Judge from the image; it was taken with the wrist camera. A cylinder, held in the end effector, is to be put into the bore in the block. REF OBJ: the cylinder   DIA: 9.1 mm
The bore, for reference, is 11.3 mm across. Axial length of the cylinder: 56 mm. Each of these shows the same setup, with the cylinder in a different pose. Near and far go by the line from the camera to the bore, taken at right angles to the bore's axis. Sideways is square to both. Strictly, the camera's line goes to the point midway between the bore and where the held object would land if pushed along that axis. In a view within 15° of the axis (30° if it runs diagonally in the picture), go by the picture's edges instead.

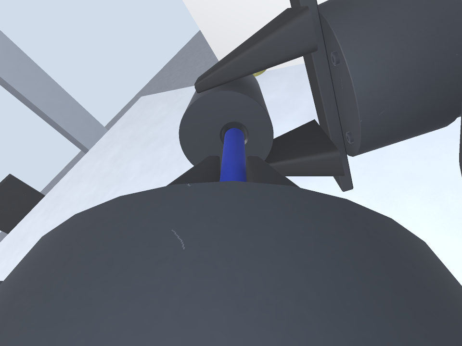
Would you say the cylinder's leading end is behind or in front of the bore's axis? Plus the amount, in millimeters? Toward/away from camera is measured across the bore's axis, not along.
1 mm behind

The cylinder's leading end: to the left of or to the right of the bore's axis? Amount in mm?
0 mm

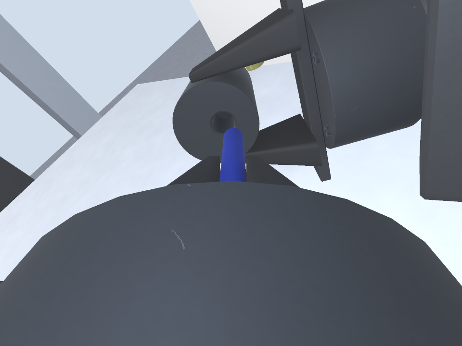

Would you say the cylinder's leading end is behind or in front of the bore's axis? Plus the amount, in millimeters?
1 mm behind

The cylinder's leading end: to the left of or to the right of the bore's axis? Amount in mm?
5 mm right

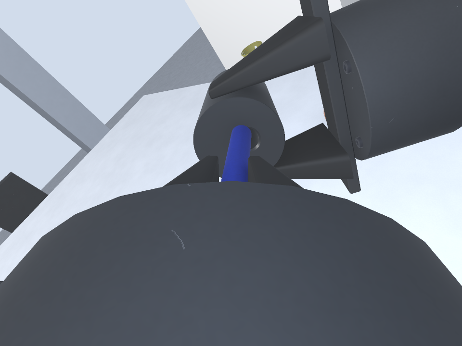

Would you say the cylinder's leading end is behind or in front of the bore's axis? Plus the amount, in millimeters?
4 mm in front

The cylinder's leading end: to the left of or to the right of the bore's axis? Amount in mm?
2 mm left

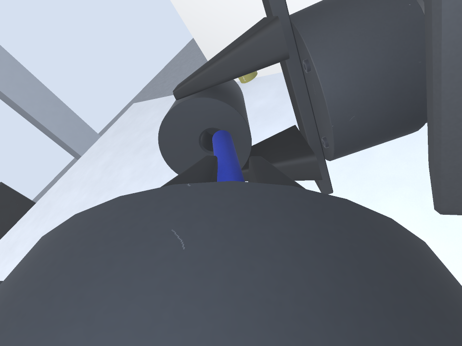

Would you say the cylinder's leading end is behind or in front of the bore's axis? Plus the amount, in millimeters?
2 mm in front

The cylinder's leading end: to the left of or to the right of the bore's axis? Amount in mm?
4 mm right

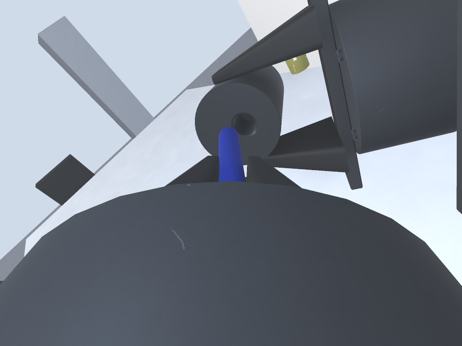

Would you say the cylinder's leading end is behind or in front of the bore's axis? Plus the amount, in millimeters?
3 mm behind

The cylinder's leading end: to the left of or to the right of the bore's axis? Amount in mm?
5 mm left

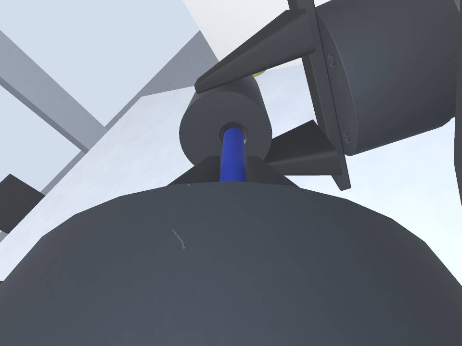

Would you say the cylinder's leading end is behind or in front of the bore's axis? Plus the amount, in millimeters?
0 mm

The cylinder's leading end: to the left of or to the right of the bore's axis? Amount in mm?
0 mm

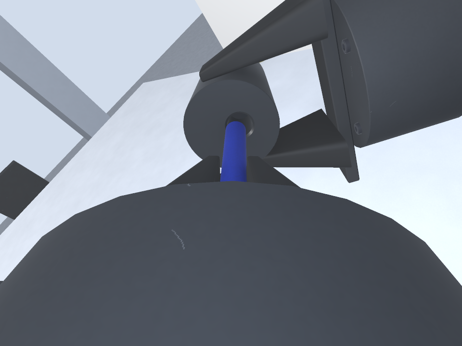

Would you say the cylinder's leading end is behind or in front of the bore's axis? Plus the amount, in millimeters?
2 mm behind

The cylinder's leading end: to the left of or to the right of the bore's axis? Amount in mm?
2 mm left
